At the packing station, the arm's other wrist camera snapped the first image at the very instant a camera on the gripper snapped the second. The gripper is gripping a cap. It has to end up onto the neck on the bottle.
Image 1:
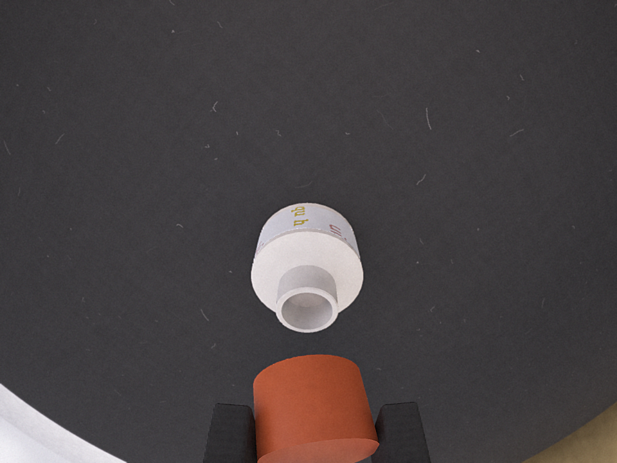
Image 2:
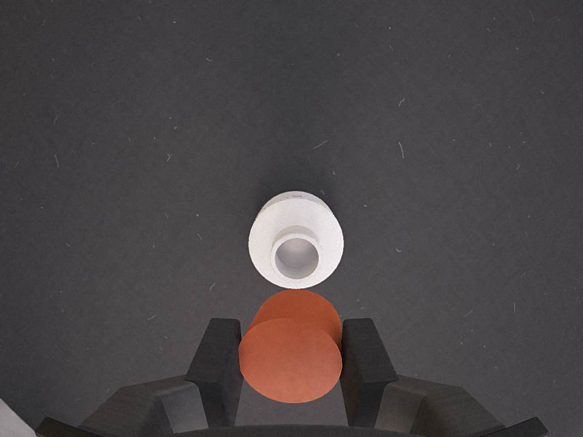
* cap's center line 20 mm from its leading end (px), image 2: (290, 357)
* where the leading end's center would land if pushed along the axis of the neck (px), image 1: (307, 290)
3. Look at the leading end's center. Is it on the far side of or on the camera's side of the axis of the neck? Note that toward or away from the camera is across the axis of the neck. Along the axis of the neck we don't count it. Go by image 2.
far side
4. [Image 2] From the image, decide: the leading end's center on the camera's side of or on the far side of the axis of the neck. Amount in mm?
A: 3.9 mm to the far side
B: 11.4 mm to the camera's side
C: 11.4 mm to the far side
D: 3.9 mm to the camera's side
C
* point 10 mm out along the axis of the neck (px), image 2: (297, 266)
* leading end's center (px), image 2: (297, 328)
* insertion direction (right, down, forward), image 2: [0.00, -0.22, 0.98]
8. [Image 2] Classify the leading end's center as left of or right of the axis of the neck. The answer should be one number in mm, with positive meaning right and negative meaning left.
-0.6
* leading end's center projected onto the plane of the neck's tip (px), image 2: (296, 280)
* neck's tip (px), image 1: (307, 312)
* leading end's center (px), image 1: (307, 382)
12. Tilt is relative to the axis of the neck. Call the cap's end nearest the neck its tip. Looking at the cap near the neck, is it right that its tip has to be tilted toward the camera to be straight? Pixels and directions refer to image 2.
Yes
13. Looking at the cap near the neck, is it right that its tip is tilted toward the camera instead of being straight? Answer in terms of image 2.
No
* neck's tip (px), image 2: (296, 259)
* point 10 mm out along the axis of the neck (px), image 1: (307, 329)
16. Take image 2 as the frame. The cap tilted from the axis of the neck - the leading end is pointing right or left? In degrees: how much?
right, 7°
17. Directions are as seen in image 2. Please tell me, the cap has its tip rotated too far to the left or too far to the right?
Too far to the right.
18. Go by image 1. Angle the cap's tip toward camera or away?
away
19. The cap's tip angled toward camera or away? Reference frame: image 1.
toward
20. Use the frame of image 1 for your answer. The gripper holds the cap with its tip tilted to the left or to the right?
The tip is tilted to the left.
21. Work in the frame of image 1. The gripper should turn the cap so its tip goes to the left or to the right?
So the tip goes to the right.
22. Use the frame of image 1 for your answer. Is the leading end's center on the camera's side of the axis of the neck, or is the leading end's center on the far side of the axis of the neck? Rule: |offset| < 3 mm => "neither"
camera's side
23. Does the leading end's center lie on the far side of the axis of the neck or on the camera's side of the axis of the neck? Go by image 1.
camera's side
